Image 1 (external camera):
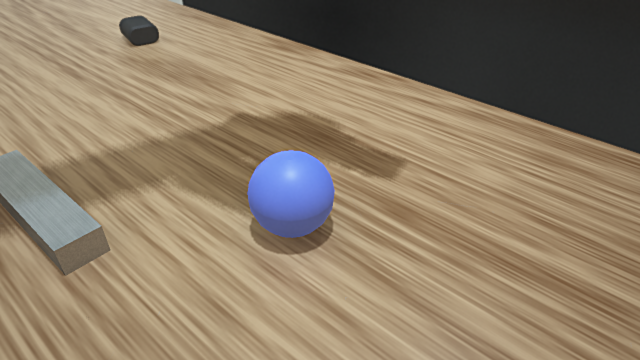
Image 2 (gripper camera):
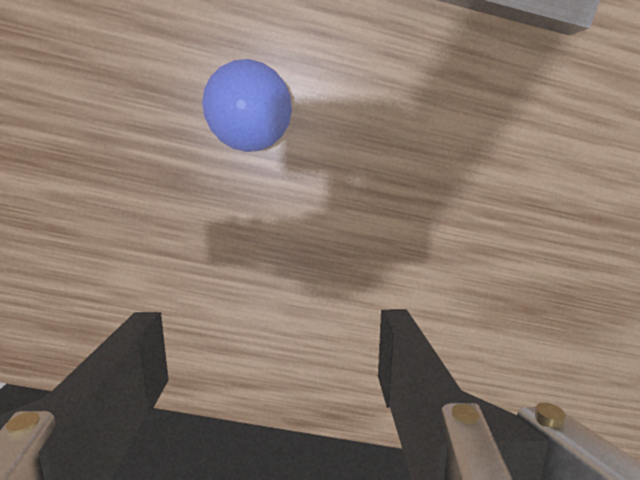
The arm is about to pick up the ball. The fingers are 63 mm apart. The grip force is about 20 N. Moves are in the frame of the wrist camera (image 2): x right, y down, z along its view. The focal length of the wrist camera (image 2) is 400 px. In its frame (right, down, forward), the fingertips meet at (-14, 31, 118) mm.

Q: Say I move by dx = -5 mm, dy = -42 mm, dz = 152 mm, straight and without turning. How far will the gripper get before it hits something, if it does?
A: All the way

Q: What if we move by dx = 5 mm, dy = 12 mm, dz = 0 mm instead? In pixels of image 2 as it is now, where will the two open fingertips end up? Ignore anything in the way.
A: (183, 389) and (397, 385)

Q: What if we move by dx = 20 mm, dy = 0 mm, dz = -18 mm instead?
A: (219, 366) and (470, 362)

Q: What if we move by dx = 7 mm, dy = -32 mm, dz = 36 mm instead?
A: (220, 237) and (383, 236)

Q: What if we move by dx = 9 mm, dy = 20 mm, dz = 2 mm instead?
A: (197, 410) and (407, 406)

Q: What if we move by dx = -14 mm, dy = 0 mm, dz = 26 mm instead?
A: (153, 327) and (329, 325)

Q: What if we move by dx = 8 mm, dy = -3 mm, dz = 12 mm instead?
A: (203, 328) and (396, 326)

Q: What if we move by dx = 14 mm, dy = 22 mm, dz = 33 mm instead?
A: (235, 381) and (402, 379)
